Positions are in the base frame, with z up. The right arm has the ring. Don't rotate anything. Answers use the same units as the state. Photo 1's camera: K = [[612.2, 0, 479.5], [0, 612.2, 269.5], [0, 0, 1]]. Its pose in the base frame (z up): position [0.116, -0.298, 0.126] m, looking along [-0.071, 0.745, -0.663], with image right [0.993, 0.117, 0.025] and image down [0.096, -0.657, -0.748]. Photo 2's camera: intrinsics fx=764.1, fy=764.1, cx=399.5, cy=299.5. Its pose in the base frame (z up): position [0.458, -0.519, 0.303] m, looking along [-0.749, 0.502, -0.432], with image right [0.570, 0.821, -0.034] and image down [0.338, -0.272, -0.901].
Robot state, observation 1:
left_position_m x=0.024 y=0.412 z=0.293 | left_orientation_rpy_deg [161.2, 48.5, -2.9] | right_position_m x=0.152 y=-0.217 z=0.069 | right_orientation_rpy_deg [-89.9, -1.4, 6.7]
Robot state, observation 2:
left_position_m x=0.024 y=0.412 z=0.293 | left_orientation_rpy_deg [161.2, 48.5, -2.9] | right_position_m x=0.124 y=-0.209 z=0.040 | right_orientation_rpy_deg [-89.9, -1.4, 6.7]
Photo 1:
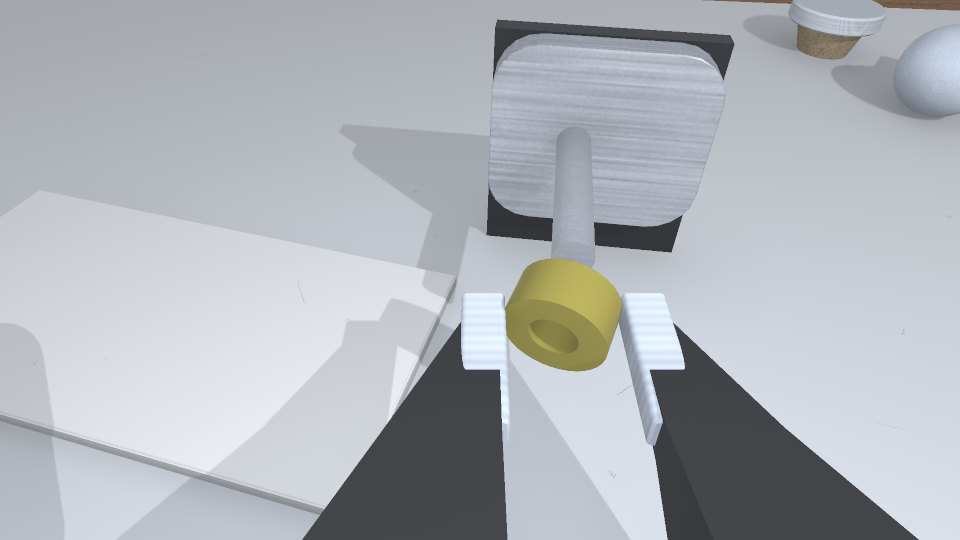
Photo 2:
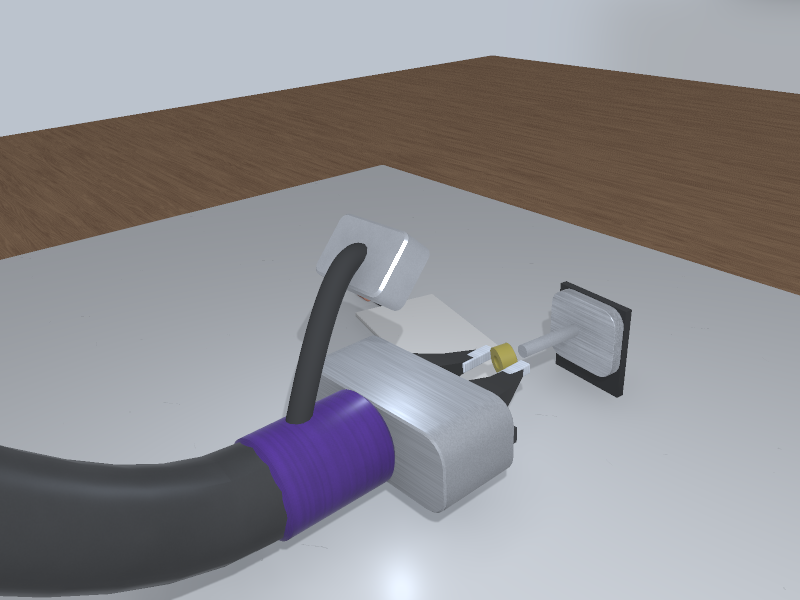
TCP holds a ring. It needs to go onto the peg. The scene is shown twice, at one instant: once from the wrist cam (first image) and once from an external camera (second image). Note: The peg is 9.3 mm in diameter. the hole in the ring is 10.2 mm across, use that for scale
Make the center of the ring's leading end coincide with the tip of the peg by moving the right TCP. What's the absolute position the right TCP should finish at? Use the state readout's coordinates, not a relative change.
x=0.124 y=-0.199 z=0.042
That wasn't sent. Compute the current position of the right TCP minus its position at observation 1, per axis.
x=-0.028 y=0.008 z=-0.029
